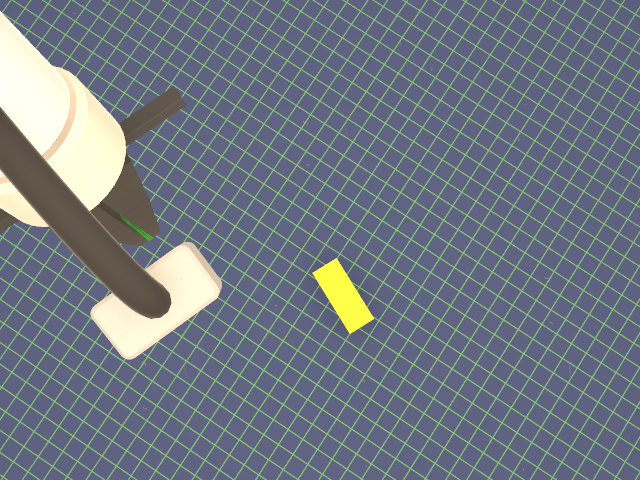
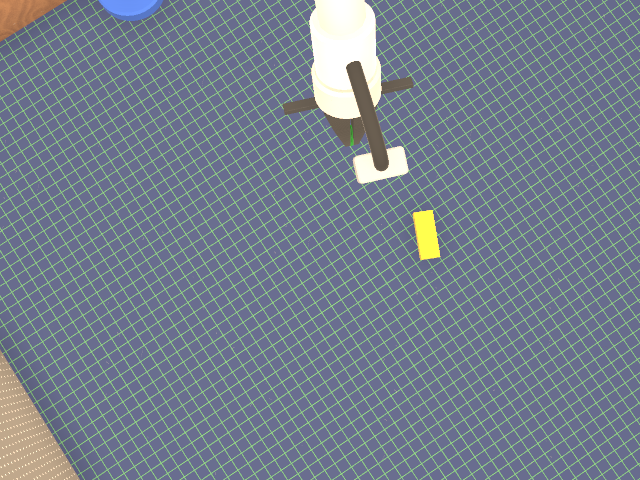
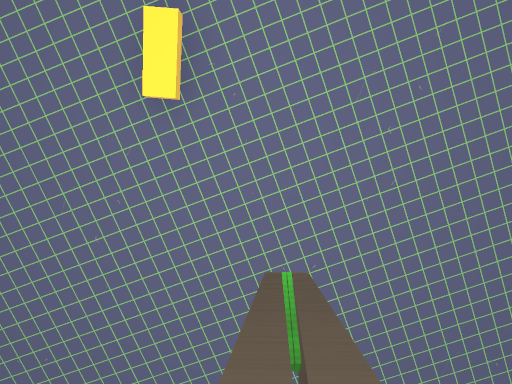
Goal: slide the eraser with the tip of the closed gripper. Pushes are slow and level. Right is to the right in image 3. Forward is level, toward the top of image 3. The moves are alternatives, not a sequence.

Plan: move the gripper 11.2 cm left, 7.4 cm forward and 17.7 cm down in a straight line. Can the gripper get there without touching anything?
No

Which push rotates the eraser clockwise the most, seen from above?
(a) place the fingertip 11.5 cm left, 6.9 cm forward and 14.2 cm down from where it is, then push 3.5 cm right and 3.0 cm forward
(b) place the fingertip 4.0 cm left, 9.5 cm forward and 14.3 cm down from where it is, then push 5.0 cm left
(b)

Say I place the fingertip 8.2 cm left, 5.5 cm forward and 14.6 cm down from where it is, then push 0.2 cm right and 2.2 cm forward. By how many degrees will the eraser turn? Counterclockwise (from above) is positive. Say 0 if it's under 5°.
0

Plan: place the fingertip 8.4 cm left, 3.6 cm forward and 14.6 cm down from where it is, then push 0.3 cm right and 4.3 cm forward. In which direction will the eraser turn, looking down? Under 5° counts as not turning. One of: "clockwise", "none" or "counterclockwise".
none

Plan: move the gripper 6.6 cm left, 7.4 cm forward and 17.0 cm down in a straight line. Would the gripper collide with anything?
Yes.

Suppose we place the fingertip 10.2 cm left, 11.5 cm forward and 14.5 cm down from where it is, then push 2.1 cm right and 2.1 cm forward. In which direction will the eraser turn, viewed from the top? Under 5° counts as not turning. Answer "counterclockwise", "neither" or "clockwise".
clockwise

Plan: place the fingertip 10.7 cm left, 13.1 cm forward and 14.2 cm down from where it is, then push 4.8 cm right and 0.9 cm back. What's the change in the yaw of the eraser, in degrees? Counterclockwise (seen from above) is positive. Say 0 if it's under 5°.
-51

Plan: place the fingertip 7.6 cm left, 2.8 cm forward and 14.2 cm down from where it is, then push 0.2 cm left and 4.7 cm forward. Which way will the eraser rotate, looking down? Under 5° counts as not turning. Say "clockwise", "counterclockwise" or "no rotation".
no rotation

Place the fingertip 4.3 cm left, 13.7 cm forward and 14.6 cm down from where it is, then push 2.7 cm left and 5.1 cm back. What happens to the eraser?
It slides, and turns clockwise by about 15° (seen from above).

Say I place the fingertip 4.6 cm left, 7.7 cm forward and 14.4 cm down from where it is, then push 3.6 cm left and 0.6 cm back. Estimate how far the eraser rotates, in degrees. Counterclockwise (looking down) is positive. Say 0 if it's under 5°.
-29

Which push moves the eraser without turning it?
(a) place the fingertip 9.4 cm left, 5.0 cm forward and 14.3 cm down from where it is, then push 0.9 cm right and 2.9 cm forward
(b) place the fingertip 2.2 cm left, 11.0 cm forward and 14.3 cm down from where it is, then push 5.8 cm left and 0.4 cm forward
(a)

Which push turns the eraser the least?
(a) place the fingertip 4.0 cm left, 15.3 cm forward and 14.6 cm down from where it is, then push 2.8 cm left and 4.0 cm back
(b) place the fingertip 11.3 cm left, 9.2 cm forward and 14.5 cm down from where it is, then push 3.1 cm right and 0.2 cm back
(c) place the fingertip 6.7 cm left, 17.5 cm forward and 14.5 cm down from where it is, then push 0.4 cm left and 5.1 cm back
(c)
